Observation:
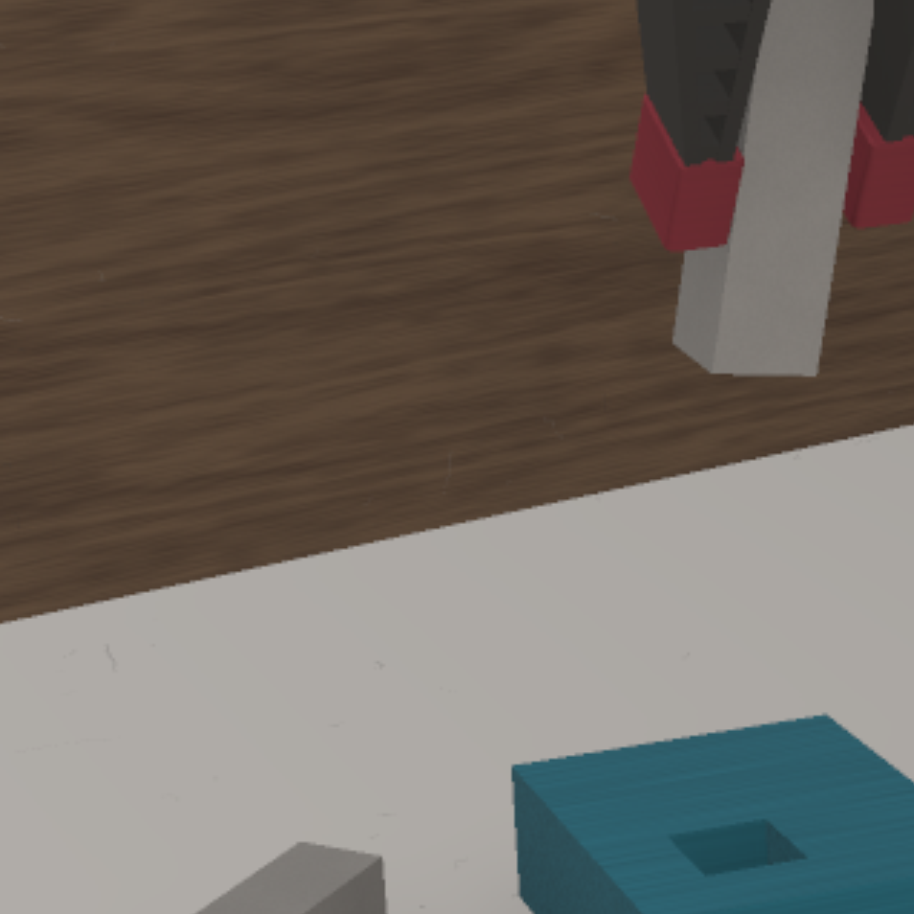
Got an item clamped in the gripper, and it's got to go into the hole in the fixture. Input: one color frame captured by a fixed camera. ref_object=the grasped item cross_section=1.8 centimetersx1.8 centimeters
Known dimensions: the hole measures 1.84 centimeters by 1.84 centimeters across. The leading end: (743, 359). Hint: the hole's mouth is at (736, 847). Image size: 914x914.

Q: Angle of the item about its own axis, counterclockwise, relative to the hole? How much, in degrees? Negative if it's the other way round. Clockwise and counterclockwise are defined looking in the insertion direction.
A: 0
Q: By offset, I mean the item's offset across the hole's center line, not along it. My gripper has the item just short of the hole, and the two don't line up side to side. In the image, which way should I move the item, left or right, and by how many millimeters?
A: Left, 4 mm
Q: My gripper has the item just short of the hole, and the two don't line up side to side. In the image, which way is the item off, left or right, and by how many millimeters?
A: Right, 4 mm
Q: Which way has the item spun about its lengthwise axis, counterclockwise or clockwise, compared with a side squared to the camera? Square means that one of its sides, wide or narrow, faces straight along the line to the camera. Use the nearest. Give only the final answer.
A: counterclockwise
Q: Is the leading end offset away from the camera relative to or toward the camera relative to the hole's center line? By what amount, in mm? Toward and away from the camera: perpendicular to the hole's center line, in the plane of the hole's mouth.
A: away, 4 mm
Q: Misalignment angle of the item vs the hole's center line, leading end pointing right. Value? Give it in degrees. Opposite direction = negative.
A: -10
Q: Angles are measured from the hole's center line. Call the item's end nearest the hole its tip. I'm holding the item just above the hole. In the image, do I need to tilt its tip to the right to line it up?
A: Yes
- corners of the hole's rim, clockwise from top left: (666, 836), (765, 819), (808, 858), (705, 876)
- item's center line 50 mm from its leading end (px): (788, 53)
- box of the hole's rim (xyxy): [666, 819, 808, 876]
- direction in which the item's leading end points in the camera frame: [-0.08, 0.94, 0.34]
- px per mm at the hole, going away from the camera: 2.3
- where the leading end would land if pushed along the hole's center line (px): (759, 838)
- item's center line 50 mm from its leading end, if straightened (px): (733, 50)
